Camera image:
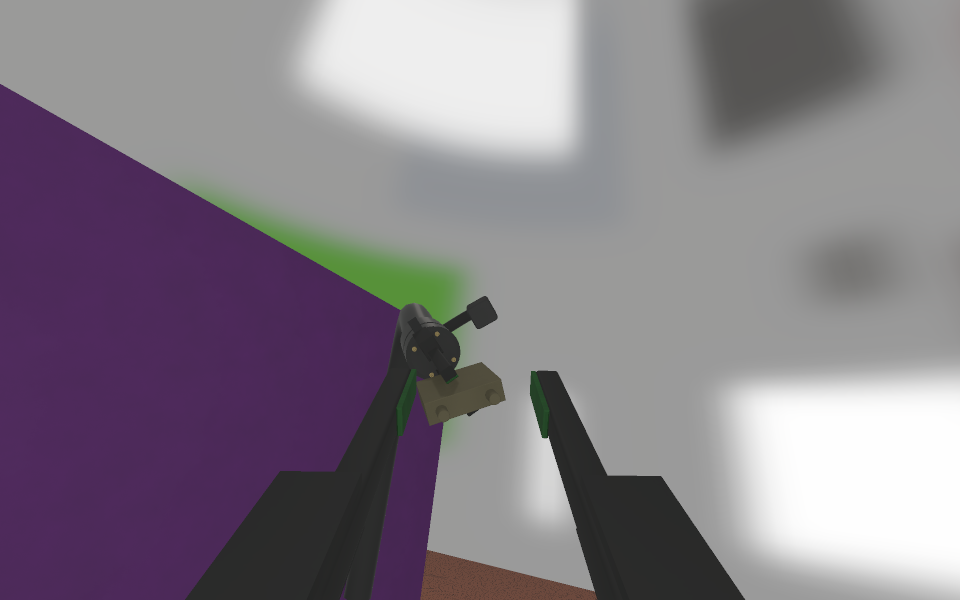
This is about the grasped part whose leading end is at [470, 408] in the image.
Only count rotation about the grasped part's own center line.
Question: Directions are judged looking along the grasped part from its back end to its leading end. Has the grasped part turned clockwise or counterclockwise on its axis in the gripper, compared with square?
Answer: counterclockwise

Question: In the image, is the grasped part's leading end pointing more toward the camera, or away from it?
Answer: toward
